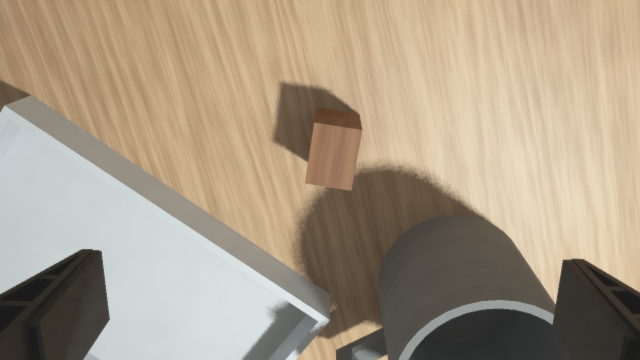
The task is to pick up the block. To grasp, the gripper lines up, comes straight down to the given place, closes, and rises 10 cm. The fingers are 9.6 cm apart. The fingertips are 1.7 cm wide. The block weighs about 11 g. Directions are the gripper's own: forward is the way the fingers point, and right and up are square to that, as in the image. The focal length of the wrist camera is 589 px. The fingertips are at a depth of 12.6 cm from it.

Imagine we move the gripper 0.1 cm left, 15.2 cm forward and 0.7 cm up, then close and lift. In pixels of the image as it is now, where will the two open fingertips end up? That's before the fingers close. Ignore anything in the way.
[225, 108] and [437, 111]

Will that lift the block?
Yes.
